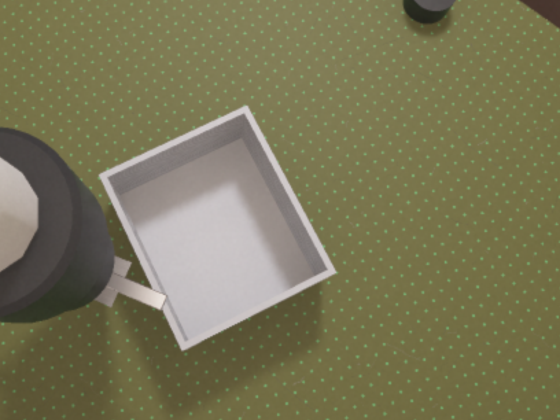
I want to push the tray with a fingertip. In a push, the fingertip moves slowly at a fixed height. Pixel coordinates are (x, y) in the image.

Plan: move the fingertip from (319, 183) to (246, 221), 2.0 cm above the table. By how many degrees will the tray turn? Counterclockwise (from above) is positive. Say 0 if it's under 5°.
0
